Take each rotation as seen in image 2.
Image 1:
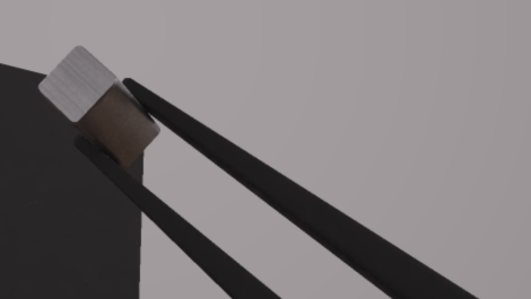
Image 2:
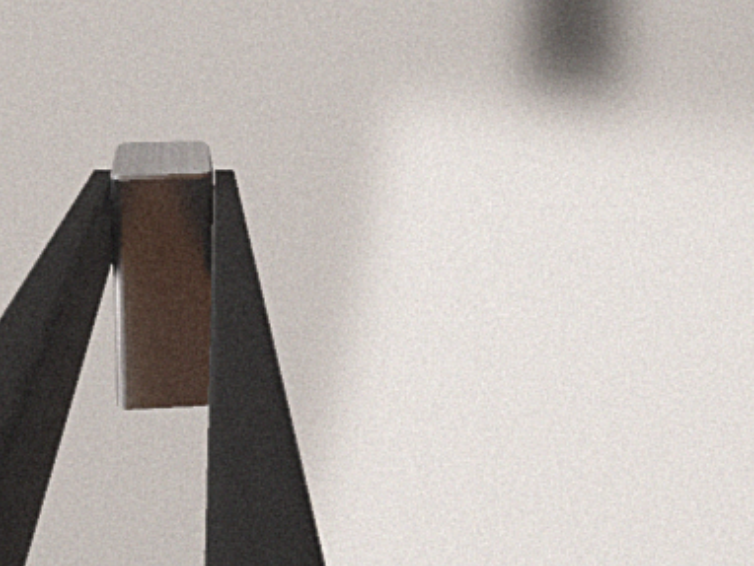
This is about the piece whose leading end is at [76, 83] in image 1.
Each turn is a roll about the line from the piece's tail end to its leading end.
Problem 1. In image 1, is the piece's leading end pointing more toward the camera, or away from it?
Toward
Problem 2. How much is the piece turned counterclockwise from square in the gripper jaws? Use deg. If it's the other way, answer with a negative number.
4
